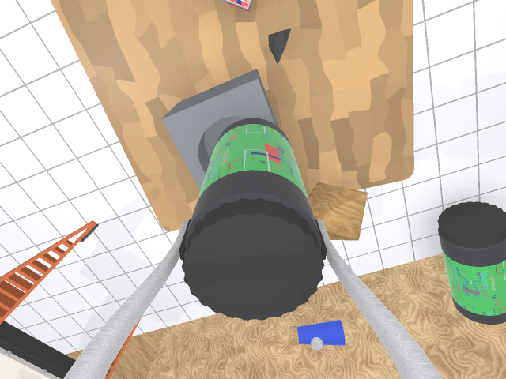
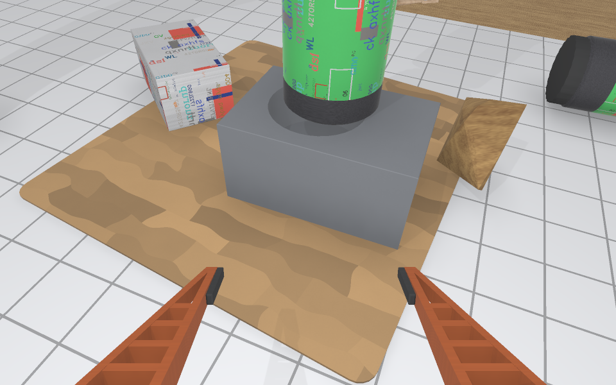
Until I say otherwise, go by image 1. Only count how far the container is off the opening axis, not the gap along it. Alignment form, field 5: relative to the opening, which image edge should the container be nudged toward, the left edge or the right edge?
Left edge
